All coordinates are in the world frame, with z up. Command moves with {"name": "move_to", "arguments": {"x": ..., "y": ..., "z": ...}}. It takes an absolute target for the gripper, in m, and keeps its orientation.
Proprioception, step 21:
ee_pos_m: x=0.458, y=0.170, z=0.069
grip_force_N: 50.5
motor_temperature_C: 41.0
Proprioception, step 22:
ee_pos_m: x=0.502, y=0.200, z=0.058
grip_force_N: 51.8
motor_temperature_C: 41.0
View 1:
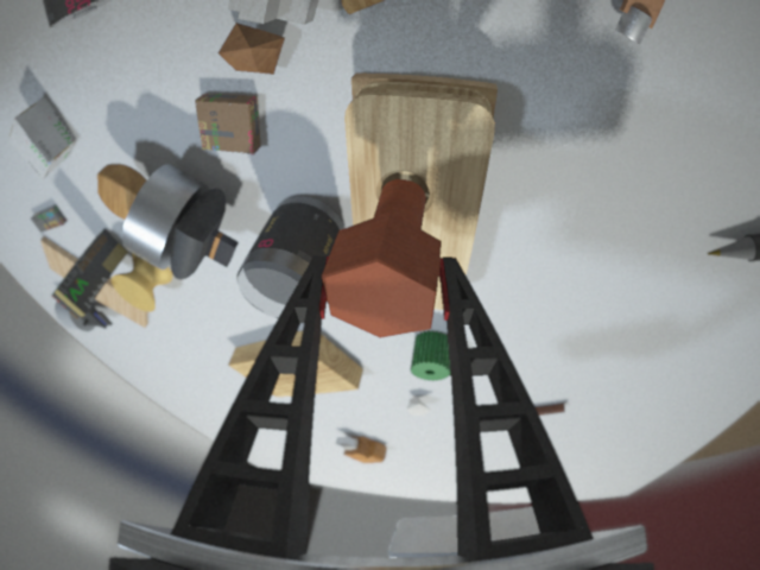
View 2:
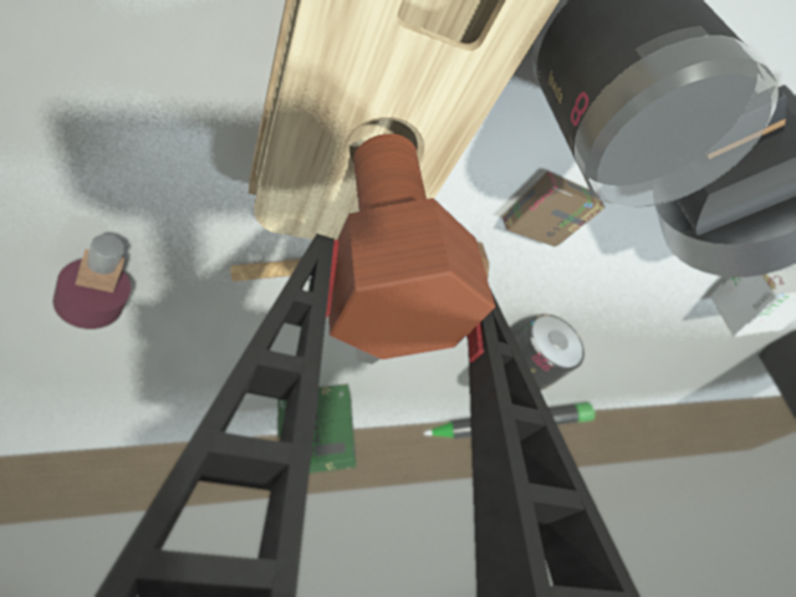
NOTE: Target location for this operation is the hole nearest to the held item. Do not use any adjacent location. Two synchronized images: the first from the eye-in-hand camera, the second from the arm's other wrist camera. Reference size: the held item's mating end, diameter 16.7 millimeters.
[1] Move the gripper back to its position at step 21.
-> {"name": "move_to", "arguments": {"x": 0.458, "y": 0.170, "z": 0.069}}
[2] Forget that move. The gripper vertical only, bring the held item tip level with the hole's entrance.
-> {"name": "move_to", "arguments": {"x": 0.502, "y": 0.200, "z": 0.056}}
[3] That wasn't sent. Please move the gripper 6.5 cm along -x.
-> {"name": "move_to", "arguments": {"x": 0.437, "y": 0.200, "z": 0.058}}
